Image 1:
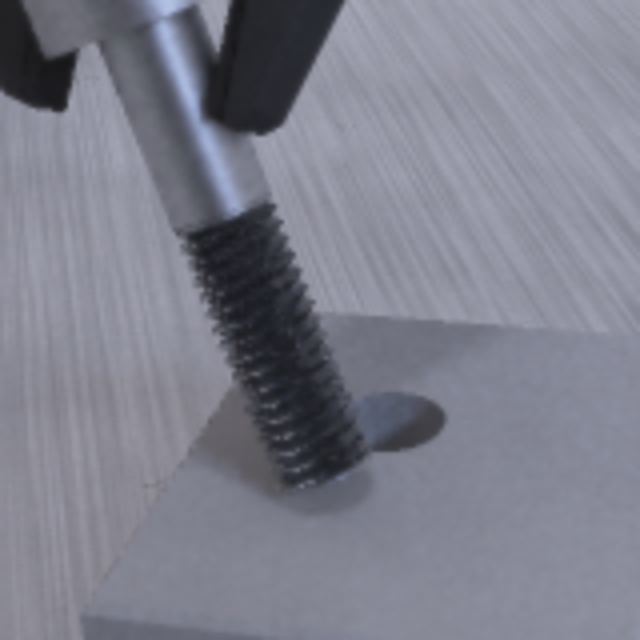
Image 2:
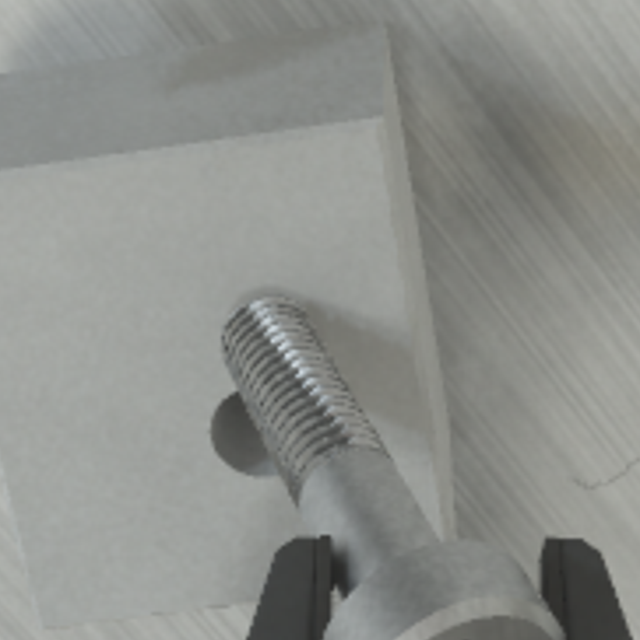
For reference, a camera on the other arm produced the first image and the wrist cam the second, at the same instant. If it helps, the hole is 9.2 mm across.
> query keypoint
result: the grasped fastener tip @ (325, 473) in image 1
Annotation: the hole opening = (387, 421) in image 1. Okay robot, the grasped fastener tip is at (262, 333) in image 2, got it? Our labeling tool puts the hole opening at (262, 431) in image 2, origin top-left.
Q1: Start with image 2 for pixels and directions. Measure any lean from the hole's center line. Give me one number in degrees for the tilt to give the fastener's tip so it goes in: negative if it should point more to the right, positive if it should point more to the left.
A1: -22°
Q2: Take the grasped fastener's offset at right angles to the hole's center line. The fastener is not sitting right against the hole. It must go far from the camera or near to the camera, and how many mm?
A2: Far from the camera, by 10.5 mm.
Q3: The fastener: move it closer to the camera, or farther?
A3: Farther
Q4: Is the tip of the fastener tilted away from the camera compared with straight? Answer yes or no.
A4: no
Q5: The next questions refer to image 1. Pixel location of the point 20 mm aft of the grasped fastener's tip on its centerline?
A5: (228, 226)
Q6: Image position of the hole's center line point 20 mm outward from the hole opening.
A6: (371, 192)
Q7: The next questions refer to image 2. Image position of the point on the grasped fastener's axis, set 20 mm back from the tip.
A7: (343, 481)
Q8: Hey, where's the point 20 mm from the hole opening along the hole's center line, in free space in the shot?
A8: (243, 579)
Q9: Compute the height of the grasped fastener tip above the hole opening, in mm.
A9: 1.5 mm
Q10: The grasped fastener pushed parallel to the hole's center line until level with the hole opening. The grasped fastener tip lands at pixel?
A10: (264, 324)
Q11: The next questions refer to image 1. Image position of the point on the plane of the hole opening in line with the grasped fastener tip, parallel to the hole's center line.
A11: (327, 490)
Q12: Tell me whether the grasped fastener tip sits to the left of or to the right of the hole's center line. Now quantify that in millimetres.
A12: Left, 5.1 mm
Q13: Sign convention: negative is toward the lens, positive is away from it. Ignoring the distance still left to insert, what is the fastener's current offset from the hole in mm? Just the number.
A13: -9.3
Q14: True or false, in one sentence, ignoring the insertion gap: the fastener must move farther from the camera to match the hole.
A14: True, it must move farther from the camera.
